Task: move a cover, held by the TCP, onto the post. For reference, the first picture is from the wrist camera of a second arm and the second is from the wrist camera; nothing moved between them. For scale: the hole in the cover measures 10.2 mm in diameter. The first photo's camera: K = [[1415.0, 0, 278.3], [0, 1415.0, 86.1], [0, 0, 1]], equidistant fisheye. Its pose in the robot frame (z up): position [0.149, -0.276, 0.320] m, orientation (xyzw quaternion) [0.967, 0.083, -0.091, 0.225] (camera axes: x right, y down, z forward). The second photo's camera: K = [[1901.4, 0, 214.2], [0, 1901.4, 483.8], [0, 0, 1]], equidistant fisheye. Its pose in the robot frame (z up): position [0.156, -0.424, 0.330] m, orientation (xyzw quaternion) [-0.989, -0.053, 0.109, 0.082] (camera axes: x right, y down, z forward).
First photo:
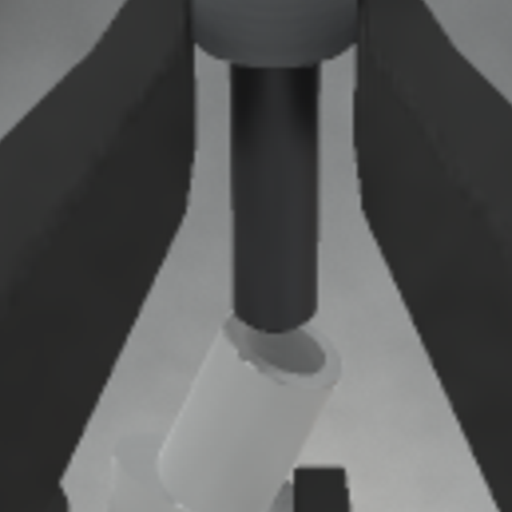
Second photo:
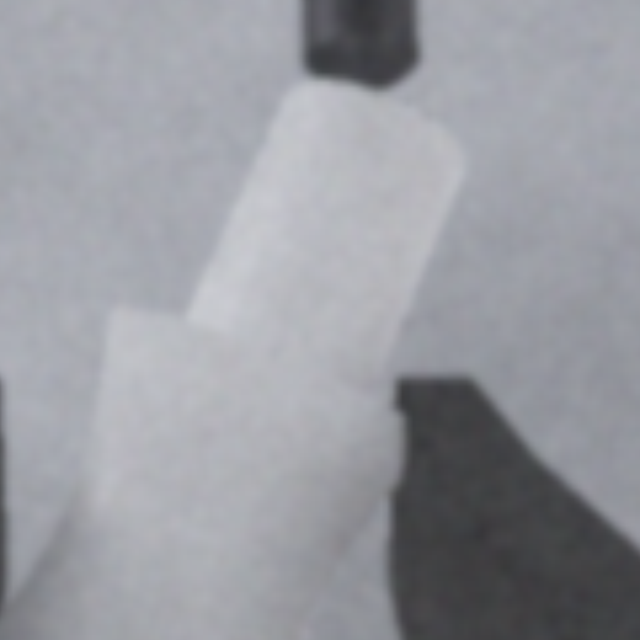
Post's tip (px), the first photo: (275, 316)
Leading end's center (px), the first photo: (284, 345)
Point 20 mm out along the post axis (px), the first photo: (275, 457)
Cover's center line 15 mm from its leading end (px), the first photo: (235, 441)
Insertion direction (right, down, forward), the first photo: [0.00, -0.92, -0.38]
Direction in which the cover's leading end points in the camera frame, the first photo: [0.39, -0.85, -0.36]
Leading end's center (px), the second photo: (376, 131)
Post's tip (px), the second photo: (361, 75)
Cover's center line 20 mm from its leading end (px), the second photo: (277, 357)
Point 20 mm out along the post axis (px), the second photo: (367, 317)
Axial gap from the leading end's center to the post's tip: 4.5 mm
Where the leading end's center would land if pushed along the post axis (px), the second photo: (374, 79)
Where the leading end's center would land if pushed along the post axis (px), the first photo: (284, 312)

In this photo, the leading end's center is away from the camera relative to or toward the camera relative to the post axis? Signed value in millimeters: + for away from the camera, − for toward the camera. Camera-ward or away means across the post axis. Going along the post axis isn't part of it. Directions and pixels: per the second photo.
+0.9

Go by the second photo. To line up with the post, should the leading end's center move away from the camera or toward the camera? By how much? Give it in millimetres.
0.9 mm toward
